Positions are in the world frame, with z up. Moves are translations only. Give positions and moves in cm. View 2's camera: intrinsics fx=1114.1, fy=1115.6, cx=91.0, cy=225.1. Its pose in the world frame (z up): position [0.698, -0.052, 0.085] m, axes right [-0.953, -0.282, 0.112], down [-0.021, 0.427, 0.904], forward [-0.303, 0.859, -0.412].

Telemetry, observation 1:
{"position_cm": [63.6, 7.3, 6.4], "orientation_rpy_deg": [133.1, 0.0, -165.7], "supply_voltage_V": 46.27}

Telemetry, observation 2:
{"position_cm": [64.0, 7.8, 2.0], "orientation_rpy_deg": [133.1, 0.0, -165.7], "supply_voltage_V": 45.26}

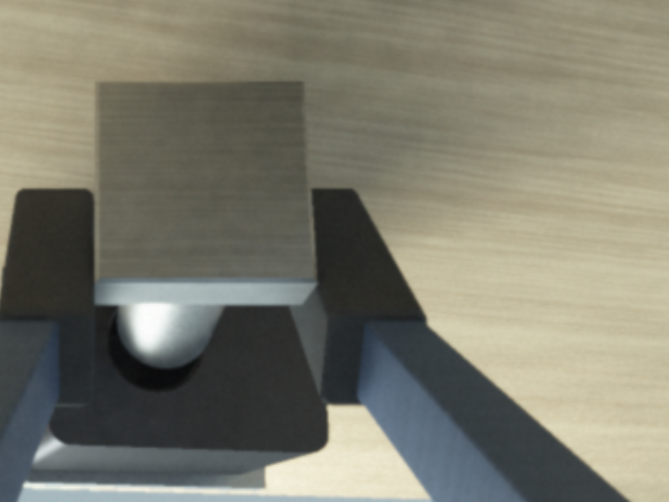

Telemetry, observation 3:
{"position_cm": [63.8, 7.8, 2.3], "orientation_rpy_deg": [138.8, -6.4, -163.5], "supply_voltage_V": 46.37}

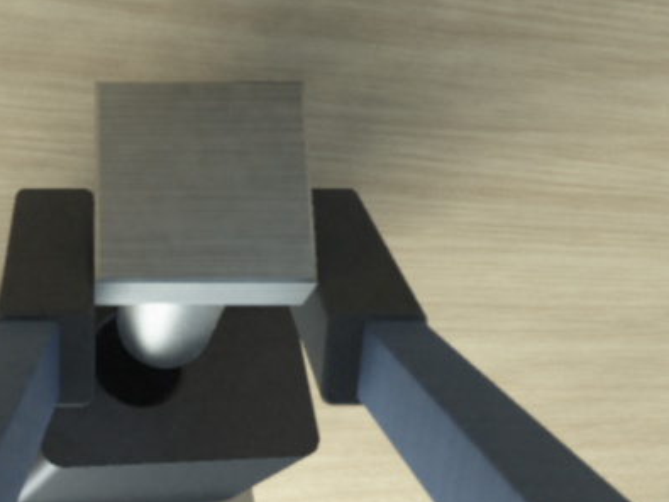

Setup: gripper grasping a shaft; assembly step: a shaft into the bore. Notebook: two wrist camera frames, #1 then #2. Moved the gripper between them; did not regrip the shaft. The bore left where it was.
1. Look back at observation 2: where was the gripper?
[64.0, 7.8, 2.0]
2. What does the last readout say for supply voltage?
46.37 V
